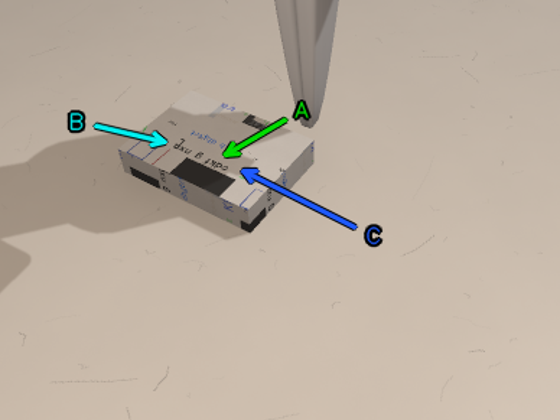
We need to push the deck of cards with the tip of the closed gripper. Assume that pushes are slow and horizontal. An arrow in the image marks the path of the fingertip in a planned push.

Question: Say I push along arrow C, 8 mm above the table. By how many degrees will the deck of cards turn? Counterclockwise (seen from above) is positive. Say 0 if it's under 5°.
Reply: 0
